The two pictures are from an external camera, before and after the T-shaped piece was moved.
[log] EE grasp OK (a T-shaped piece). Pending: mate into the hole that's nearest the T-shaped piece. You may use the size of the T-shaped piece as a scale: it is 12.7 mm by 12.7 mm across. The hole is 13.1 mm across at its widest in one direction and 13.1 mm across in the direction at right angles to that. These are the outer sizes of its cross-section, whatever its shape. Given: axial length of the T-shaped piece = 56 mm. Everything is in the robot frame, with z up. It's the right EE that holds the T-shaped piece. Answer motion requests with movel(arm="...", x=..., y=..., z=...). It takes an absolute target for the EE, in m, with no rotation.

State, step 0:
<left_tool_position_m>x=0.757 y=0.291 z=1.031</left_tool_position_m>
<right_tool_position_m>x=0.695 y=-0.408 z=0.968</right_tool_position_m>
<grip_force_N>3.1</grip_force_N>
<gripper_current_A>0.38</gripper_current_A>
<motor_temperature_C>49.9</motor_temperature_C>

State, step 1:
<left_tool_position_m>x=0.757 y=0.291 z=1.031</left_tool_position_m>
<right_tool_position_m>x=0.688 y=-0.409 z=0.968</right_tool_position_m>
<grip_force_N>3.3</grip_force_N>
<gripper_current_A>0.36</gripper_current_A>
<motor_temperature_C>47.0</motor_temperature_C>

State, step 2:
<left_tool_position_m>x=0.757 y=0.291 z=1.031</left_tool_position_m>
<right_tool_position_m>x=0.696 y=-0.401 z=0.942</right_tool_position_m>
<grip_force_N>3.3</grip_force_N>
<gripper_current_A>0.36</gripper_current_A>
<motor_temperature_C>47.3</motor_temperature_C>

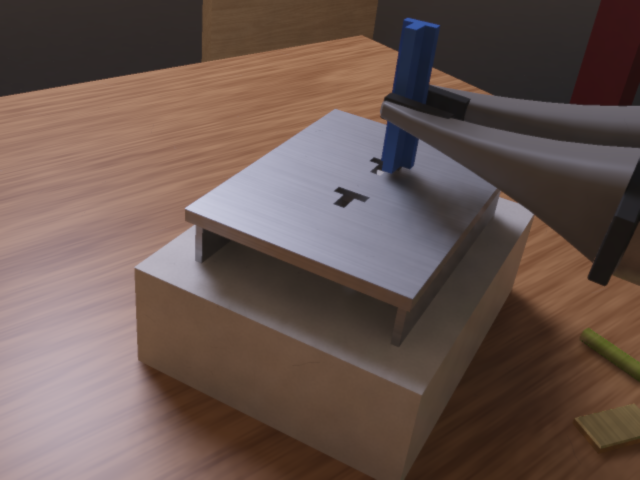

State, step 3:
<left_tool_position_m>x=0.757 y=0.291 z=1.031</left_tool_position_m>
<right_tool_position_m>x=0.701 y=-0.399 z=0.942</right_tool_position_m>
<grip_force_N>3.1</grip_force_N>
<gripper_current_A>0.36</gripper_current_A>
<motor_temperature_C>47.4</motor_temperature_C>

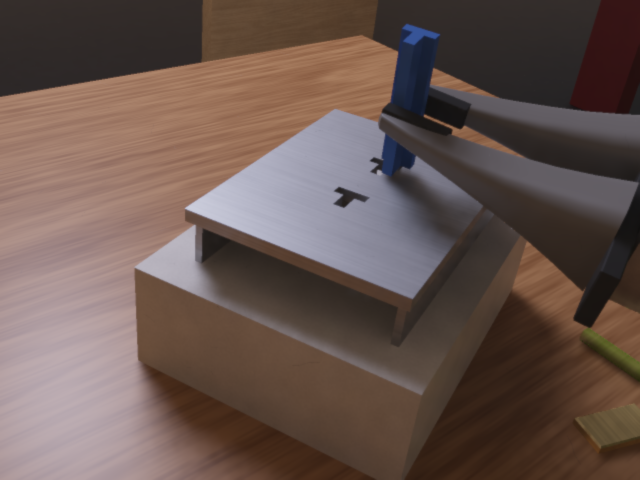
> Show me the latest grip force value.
3.1 N
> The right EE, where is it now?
x=0.701 y=-0.399 z=0.942
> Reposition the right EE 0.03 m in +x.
movel(arm="right", x=0.731, y=-0.399, z=0.942)
